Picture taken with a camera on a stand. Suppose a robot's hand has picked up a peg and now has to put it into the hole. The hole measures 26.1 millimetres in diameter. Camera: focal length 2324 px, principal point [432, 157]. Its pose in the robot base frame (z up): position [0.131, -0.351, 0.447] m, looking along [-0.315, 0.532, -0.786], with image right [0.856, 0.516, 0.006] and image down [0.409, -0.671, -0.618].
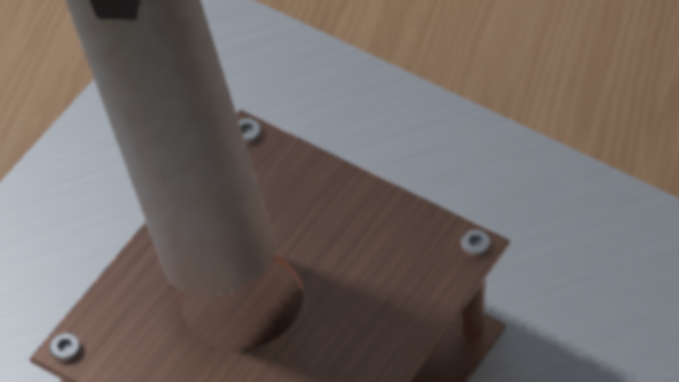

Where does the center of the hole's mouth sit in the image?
[241, 297]
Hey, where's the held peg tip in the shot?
[221, 258]
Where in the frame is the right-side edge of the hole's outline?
[302, 290]
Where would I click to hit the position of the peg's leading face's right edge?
[271, 246]
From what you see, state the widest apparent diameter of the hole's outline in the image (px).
123 px
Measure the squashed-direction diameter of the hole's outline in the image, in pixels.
100 px
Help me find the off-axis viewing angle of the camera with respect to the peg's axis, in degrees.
48 deg
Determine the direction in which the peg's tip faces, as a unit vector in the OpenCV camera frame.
[0.18, 0.73, 0.66]
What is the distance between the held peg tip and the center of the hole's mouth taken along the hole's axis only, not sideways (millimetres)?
10.2 mm
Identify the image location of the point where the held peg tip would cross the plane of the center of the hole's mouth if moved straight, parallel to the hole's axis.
[224, 285]
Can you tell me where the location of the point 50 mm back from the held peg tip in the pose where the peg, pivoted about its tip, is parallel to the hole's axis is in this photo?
[204, 106]
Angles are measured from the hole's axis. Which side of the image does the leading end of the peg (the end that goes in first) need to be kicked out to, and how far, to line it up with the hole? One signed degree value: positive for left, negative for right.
9°
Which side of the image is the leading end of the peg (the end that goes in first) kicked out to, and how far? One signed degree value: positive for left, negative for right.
-9°
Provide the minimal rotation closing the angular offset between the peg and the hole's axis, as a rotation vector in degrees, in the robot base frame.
[3, 14, 0]
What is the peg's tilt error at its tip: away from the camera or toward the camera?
The tip is off by 11° toward the camera.
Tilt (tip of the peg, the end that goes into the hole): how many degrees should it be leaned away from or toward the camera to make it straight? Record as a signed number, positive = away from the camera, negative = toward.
11°
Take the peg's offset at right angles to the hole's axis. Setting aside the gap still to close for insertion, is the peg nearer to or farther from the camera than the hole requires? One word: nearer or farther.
farther
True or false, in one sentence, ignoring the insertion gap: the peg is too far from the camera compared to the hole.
True, it is too far from the camera.
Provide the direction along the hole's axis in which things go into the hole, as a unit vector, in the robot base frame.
[0.00, 0.00, -1.00]
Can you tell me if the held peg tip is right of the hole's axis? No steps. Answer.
No
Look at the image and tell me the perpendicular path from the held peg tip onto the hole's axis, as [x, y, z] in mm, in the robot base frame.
[4.9, -0.6, 0.0]
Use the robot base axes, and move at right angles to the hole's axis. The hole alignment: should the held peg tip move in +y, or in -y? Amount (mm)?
-y, 0.6 mm
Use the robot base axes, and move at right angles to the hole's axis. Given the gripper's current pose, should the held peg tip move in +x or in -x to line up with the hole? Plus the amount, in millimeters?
+x, 4.9 mm
